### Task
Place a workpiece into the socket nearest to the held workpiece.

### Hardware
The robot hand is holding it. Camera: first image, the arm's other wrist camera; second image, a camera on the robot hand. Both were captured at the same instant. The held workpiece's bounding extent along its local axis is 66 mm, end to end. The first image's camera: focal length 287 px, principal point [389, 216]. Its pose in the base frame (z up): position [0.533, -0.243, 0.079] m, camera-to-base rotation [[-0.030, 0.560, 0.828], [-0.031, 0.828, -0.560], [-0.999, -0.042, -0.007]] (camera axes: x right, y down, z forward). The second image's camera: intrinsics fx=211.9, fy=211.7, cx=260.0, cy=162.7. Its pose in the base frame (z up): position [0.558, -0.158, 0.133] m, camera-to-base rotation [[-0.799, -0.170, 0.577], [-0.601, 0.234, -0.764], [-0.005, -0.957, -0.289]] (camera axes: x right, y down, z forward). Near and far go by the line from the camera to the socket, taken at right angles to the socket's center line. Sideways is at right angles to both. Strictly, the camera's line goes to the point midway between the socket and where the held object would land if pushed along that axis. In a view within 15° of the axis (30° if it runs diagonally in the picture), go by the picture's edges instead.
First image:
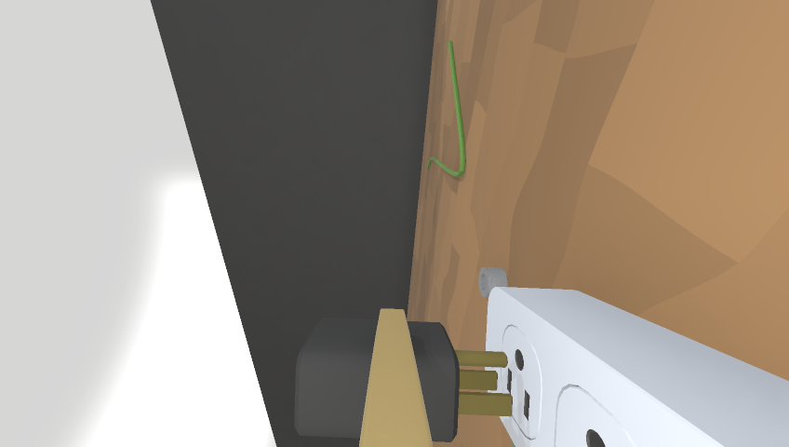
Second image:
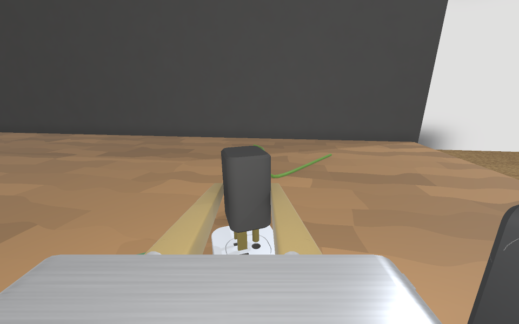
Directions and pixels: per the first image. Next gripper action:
It's lined up and straight, so slide it straight in.
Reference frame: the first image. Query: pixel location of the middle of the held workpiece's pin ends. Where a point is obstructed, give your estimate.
[504, 377]
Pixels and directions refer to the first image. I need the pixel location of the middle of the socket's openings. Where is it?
[518, 377]
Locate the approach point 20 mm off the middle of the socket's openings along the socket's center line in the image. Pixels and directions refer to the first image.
[458, 374]
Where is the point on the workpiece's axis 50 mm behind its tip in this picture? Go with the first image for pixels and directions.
[355, 370]
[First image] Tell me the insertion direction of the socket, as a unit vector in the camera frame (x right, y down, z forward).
[1.00, 0.04, 0.01]
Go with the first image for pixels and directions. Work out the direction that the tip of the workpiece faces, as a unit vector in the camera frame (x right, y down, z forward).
[1.00, 0.04, -0.01]
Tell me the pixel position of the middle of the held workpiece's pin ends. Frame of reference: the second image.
[247, 242]
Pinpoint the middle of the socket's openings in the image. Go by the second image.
[248, 247]
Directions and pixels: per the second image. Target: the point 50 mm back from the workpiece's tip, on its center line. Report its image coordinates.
[245, 174]
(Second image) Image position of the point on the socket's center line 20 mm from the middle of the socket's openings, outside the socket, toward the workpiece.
[247, 223]
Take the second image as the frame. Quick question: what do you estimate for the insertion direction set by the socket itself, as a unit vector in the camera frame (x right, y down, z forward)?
[0.01, 0.96, 0.29]
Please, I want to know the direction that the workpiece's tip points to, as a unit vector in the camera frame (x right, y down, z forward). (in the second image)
[0.02, 0.96, 0.28]
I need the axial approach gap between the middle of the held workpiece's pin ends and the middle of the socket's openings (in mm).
4.6 mm
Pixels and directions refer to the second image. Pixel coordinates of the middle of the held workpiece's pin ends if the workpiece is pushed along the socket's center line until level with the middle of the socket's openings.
[247, 247]
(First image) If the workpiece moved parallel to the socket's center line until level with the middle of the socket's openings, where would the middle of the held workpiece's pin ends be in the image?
[518, 377]
